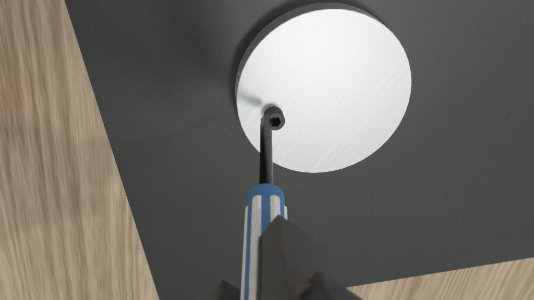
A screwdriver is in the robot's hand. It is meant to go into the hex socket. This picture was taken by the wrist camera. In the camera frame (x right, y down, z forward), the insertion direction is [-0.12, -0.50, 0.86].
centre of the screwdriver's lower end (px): (266, 119)
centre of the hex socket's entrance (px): (275, 122)
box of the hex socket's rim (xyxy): [269, 117, 280, 126]
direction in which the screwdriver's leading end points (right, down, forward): [0.00, -0.59, 0.80]
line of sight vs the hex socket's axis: 28 degrees
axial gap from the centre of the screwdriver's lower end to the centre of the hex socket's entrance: 4.1 mm
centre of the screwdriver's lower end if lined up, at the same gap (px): (276, 125)
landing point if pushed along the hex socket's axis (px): (265, 115)
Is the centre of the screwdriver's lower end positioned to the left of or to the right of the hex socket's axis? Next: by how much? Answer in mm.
left, 4.1 mm
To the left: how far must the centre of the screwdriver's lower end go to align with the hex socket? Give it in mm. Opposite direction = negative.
-4.1
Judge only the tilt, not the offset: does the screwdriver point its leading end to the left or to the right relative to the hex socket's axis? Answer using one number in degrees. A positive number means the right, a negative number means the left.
8
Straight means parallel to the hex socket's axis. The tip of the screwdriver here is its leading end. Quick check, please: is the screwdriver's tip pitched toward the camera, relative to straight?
Yes
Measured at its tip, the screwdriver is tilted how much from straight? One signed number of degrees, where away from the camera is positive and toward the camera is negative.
-4°
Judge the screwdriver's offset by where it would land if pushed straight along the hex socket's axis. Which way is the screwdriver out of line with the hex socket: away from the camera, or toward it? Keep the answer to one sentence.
It is out of line toward the camera.
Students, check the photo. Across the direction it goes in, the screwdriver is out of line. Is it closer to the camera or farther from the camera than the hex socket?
Closer
